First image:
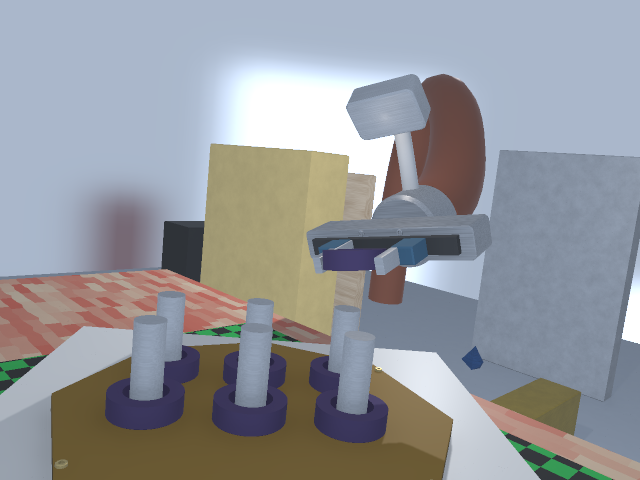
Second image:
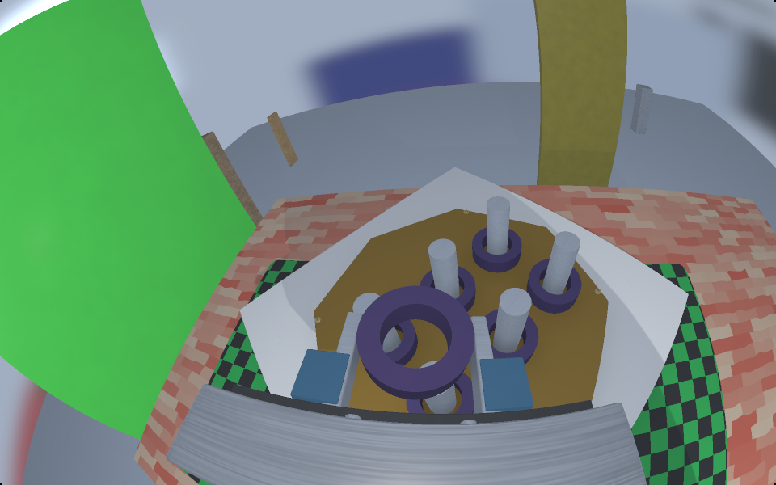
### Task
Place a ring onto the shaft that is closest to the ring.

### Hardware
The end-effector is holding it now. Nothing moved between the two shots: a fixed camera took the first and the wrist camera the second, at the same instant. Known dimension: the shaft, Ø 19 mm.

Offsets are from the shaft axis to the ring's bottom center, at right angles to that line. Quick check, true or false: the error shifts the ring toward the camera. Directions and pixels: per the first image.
True
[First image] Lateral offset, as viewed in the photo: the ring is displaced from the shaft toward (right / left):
Right
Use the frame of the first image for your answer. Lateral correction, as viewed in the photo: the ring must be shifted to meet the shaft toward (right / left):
Left
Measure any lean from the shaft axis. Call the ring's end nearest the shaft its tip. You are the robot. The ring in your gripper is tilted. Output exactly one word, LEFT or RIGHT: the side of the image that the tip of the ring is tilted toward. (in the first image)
RIGHT
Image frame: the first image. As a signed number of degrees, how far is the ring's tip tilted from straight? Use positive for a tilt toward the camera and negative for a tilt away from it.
+7°
